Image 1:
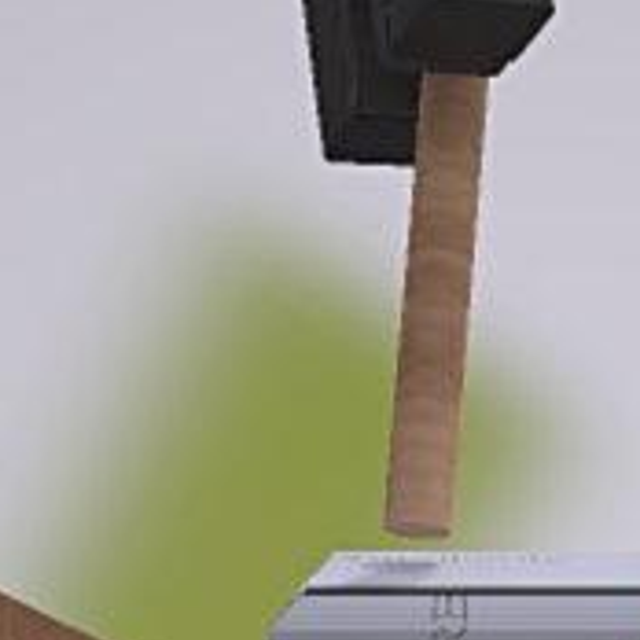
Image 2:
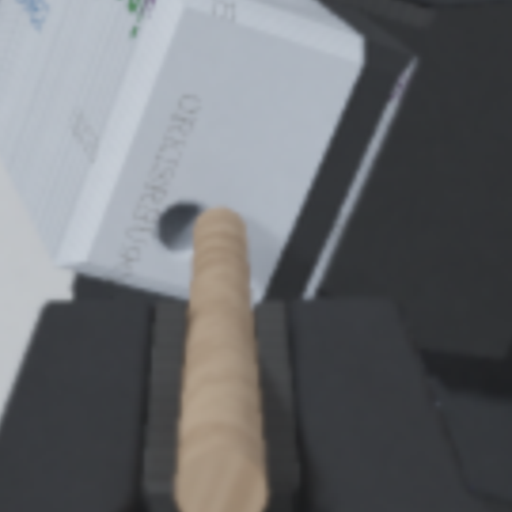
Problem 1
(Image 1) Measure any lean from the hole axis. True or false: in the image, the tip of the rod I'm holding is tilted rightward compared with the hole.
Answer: False

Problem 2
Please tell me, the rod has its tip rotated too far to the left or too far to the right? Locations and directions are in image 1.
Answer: Too far to the left.

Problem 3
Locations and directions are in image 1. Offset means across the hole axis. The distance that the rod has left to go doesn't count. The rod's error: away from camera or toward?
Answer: Toward the camera.

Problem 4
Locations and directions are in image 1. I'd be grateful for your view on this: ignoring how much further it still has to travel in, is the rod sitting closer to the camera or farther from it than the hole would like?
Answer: closer

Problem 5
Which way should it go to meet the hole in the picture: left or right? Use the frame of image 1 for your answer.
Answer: Left

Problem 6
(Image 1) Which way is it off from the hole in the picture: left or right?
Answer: Right

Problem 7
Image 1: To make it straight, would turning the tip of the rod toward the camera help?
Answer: No

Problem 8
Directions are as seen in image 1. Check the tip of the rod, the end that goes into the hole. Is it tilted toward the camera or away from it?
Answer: Toward the camera
